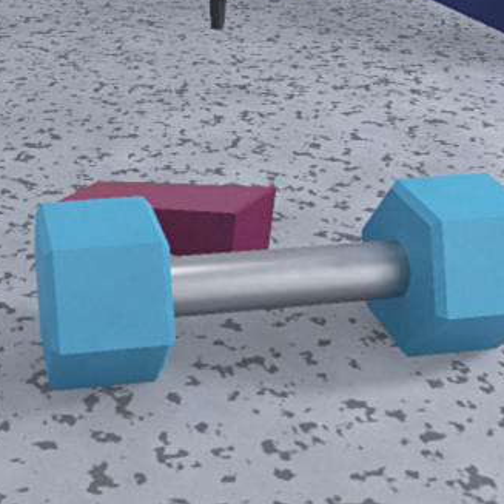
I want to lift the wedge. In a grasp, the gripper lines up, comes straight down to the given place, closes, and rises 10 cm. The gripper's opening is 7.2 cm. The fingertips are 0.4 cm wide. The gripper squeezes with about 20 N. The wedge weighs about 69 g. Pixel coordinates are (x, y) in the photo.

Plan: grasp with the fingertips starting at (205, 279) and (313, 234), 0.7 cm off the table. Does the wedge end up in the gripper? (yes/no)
no
